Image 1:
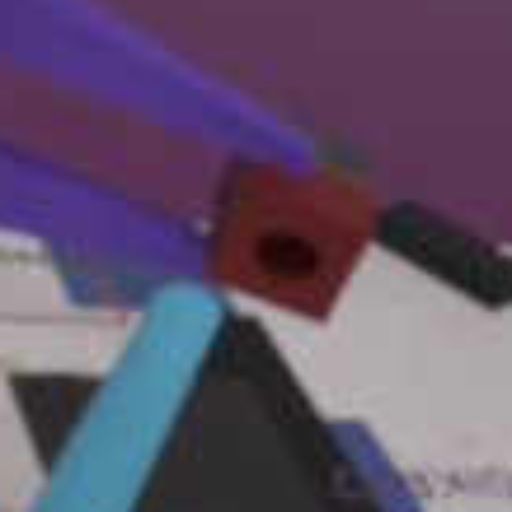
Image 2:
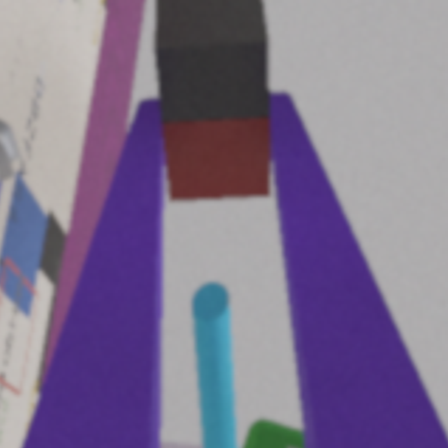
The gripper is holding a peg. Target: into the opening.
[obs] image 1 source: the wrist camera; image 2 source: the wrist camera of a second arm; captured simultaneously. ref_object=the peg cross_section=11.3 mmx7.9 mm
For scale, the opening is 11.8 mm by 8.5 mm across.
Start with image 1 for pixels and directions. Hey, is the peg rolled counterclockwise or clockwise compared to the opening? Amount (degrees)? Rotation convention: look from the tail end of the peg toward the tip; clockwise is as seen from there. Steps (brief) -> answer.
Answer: Across its tip, its midline runs from (153, 298) to (220, 318)
Matched to the opening, that would run from (155, 293) to (218, 323)
So it's rolled about 10° counterclockwise
Final answer: 10° counterclockwise
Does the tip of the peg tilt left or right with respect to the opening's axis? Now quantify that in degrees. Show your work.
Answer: Tip at (186, 308)
50 mm back along its center line: (105, 461)
If it were straight, that would be at (160, 486)
The difference has a component of 56.7 px left
At about 7.67 px/mm, that's 56.7 / 7.67 = 7.4 mm
Its tail end leans asin(7.4 / 50) = 9° that way, so its tip points right
Final answer: 9° right
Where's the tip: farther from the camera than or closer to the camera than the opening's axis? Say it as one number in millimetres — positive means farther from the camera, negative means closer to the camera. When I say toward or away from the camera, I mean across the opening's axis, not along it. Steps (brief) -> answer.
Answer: Image 1: tip at (186, 308), opening at (287, 256)
Image 2: tip at (210, 300), opening at (217, 157)
Let g be the gap along the axis, d the offset away from image 1's camera, and s the offset to the right in image 1
s ≈ -15.6 mm
In image 1 it looks 8.3 mm out along the axis: 0.44 g + 0.9 d + 0.06 s = 8.3
In image 2 it looks 29.3 mm out along the axis: 0.72 g - 0.23 d - 0.66 s = 29.3
Solving: g = 25.7 mm, d = -2.3 mm
Final answer: -2.3
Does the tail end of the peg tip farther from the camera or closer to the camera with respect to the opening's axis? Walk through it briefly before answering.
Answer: Tip at (186, 308)
50 mm back along its center line: (105, 461)
If it were straight, that would be at (160, 486)
The difference has a component of 16.6 px closer to the camera
At about 6.27 px/mm, that's 16.6 / 6.27 = 2.6 mm
Its tail end leans asin(2.6 / 50) = 3° that way, so its tip points farther from the camera
Final answer: closer
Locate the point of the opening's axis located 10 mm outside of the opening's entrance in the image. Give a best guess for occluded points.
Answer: (286, 283)
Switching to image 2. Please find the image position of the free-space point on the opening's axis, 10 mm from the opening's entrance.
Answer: (219, 192)
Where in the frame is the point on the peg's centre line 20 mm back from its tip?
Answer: (215, 369)
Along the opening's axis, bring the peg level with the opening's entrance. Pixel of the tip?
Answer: (204, 215)
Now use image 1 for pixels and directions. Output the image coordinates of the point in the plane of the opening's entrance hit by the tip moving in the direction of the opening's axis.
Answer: (197, 238)
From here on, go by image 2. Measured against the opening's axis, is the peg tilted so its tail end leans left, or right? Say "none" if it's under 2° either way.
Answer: none
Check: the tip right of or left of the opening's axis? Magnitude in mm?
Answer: 3.2 mm left
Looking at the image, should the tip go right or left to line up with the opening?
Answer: right
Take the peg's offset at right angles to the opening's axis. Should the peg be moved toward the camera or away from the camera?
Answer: away from the camera
